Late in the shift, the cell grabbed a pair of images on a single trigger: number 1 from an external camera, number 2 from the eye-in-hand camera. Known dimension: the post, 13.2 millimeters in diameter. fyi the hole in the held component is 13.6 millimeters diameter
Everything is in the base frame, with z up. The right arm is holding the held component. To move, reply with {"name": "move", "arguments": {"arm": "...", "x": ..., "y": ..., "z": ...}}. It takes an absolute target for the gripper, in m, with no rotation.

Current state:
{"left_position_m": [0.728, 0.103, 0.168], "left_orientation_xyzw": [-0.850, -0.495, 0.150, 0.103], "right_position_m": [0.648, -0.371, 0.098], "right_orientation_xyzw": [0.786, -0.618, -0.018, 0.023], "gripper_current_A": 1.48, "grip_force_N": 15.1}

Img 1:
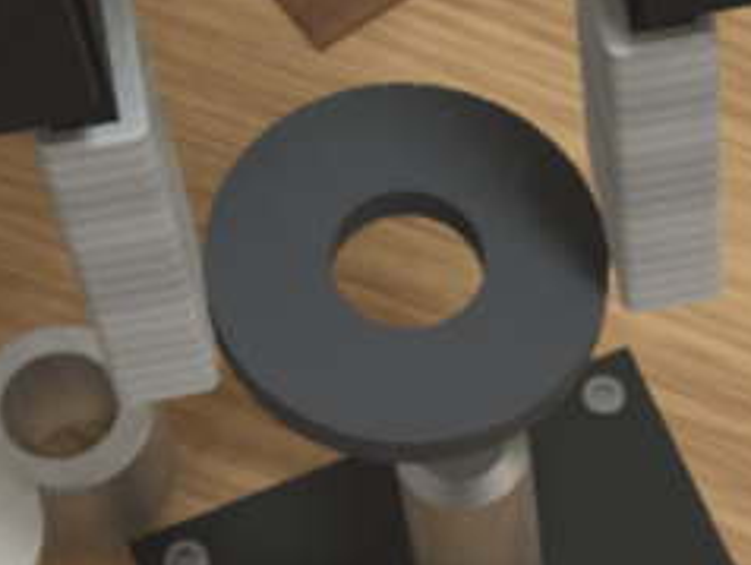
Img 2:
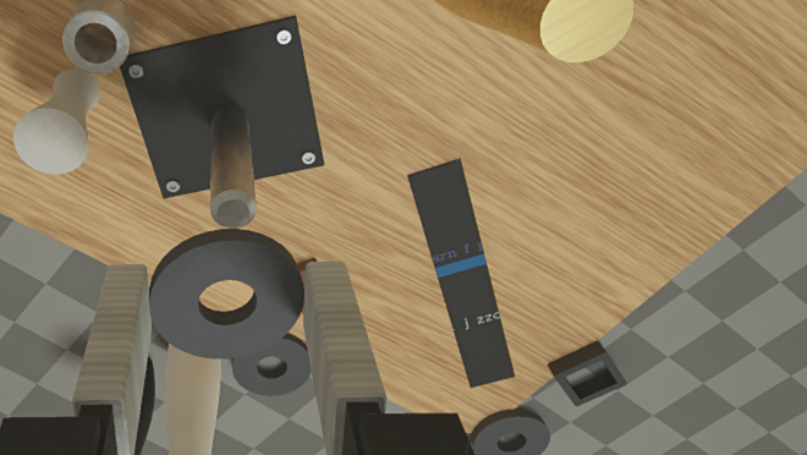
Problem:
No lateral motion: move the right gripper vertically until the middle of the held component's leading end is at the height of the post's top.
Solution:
{"name": "move", "arguments": {"arm": "right", "x": 0.648, "y": -0.371, "z": 0.066}}
